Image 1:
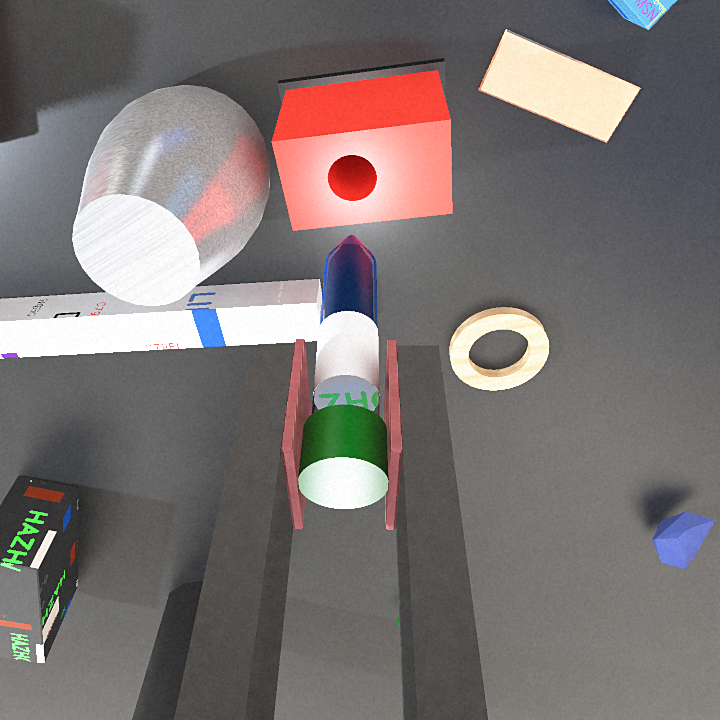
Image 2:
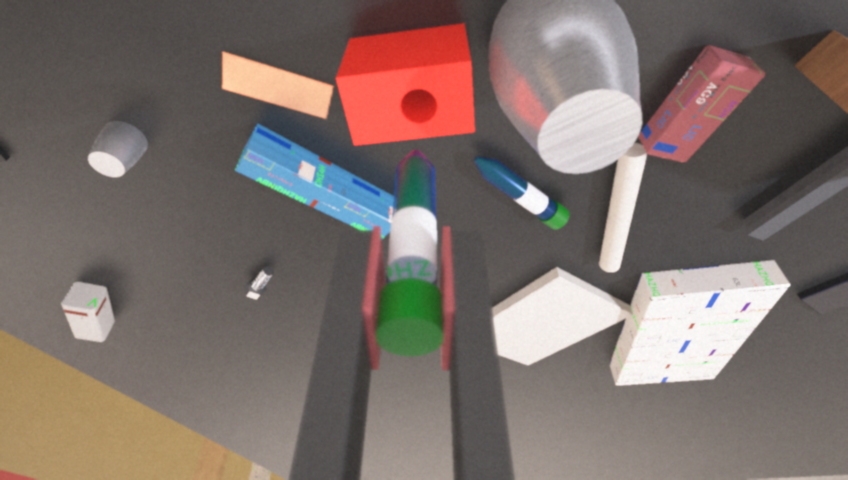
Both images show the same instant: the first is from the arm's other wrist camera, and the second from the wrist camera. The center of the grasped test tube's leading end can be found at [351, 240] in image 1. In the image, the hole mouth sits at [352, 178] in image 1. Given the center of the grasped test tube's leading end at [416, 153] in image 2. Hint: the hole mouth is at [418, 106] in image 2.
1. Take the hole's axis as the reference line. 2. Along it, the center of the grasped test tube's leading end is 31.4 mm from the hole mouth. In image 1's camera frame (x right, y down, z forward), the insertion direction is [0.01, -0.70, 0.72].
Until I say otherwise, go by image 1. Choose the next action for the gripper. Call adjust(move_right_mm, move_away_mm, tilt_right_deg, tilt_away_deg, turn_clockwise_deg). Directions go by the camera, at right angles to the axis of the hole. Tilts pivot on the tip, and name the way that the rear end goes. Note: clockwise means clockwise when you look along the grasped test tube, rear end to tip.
adjust(-0.4, 0.0, 0, 0, 0)
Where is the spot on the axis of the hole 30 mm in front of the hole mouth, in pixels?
[350, 237]
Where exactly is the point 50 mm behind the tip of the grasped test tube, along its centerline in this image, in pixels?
[346, 395]
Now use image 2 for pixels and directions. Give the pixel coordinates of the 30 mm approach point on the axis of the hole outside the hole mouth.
[417, 151]
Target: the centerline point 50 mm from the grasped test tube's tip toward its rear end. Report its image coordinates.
[412, 270]
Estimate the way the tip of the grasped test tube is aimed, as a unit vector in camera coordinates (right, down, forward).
[0.01, -0.70, 0.72]
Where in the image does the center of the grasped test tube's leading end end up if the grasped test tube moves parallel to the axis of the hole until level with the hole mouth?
[417, 106]
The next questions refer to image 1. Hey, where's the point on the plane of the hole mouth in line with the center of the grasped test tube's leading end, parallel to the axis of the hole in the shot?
[353, 178]
